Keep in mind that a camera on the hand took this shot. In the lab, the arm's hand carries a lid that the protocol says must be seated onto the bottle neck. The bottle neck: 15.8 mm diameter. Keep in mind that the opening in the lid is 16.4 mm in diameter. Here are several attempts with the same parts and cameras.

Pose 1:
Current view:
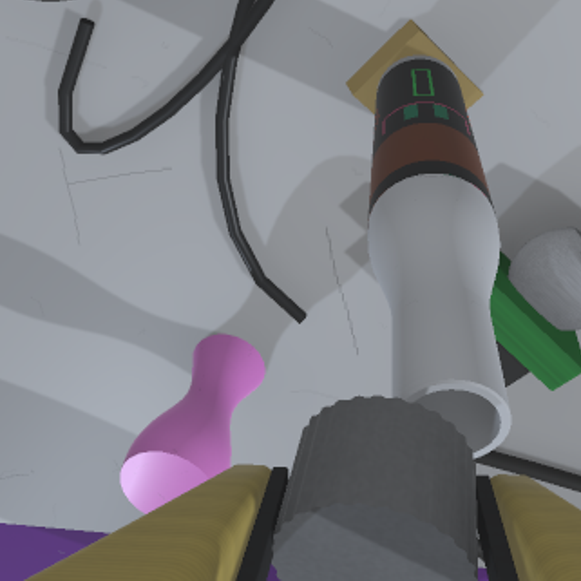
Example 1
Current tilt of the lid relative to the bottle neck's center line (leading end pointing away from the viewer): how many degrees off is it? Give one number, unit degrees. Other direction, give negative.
+1.5
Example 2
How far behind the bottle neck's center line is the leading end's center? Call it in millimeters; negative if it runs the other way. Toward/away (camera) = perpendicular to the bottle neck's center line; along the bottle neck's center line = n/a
-2.1
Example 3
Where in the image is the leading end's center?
(385, 459)
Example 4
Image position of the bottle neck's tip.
(451, 424)
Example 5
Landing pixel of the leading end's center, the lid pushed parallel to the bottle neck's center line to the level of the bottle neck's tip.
(386, 414)

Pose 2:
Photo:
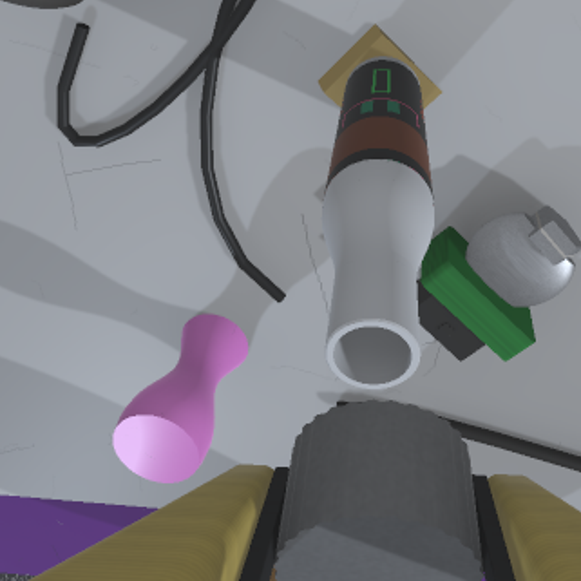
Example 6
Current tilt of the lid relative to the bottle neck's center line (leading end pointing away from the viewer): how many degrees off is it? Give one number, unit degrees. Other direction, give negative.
-1.7
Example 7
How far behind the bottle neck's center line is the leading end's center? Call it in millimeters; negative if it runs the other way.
-8.1
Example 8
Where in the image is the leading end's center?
(380, 459)
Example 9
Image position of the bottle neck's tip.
(372, 356)
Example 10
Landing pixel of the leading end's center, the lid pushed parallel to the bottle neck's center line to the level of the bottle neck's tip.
(383, 319)

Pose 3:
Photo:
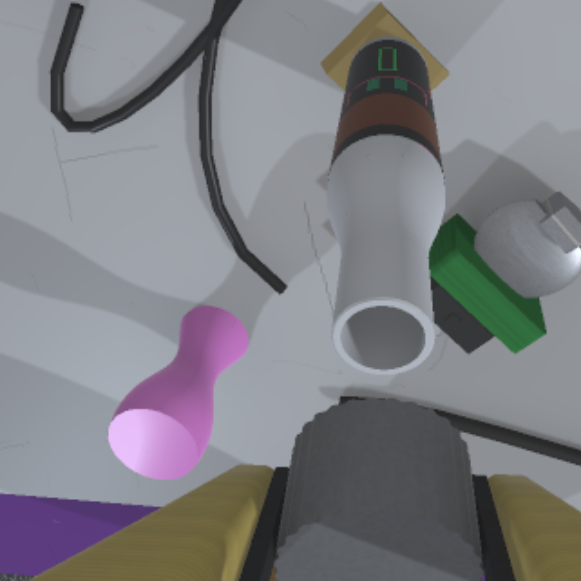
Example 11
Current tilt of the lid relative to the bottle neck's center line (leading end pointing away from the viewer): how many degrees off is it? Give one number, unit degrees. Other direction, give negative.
0.0
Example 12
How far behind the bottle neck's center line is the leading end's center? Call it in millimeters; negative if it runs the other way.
0.0
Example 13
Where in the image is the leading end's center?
(380, 459)
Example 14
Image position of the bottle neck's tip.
(382, 338)
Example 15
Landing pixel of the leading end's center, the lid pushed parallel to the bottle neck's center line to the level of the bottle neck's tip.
(382, 338)

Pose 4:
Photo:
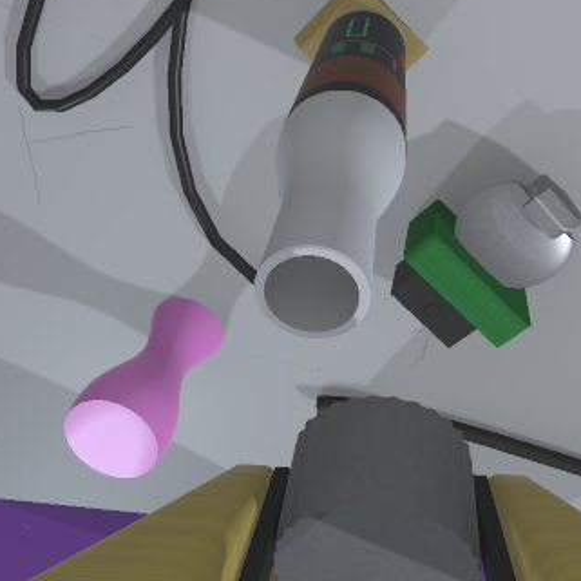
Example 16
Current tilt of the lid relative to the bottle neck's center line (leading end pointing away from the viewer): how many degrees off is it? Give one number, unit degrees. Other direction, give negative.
-0.2
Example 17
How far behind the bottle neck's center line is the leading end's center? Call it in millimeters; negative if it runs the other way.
+12.4
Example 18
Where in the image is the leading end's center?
(382, 459)
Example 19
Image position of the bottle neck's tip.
(311, 295)
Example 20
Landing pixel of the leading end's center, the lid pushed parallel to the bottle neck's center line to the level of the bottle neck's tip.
(385, 373)

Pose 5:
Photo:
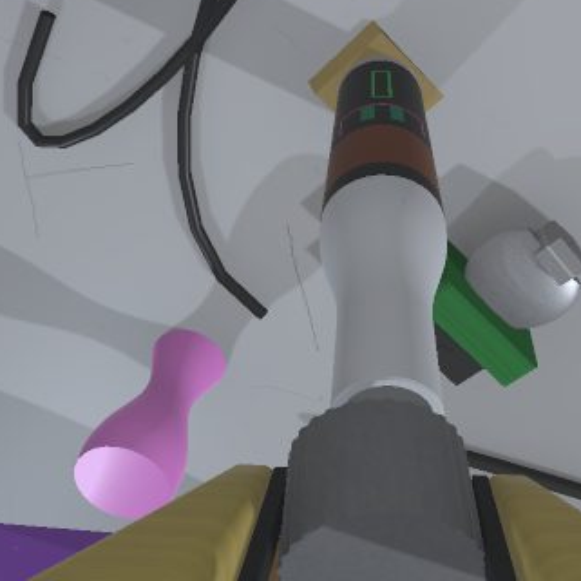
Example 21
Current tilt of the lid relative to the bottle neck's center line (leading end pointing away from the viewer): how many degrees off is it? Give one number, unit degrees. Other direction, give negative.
-0.4
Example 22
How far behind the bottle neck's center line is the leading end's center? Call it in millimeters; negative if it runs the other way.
-3.4
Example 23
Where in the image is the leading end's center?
(377, 459)
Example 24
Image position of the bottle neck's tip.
(387, 419)
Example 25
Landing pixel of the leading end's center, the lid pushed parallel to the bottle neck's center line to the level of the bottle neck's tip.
(376, 401)

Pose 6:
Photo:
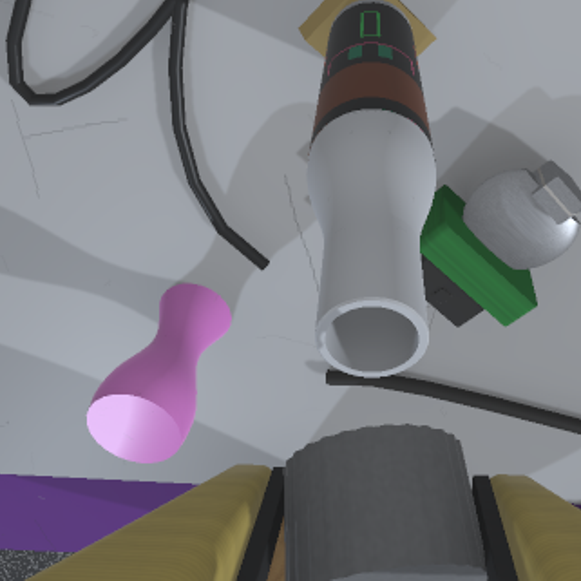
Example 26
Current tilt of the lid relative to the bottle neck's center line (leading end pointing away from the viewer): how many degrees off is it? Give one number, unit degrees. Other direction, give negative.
-13.3
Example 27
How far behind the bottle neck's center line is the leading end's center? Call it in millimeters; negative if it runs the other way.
+4.7
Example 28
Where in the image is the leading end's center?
(373, 461)
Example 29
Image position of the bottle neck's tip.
(371, 340)
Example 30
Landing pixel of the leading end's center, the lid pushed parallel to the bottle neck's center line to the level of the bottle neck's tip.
(373, 363)

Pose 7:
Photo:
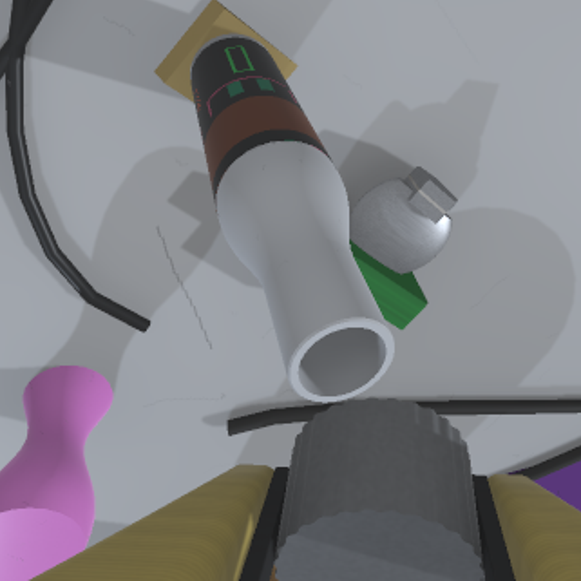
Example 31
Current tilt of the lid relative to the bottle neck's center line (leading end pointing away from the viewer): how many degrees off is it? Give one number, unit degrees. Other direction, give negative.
+6.4
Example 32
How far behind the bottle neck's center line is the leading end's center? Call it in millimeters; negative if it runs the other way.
+1.7
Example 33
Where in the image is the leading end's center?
(380, 459)
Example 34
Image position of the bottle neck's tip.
(343, 362)
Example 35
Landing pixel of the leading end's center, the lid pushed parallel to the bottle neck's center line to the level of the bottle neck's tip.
(346, 370)

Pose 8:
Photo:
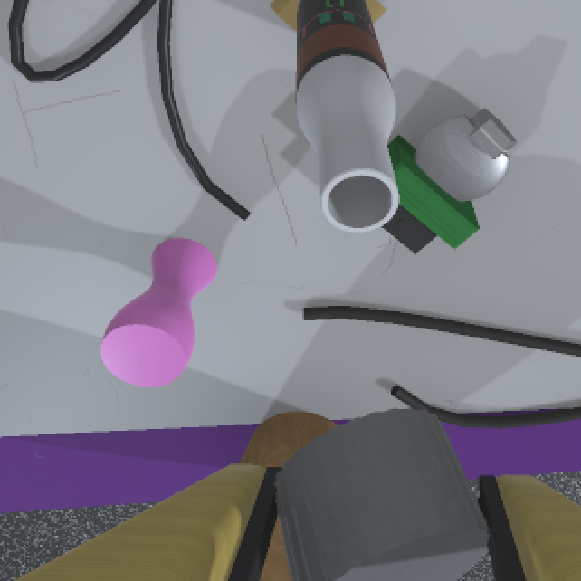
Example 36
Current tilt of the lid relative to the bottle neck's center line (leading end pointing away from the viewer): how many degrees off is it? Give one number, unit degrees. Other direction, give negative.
-8.4
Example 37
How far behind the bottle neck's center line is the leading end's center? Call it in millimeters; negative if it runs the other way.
-1.0
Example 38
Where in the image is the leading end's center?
(361, 460)
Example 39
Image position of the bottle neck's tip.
(360, 202)
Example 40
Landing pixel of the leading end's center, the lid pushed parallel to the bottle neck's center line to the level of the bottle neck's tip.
(337, 200)
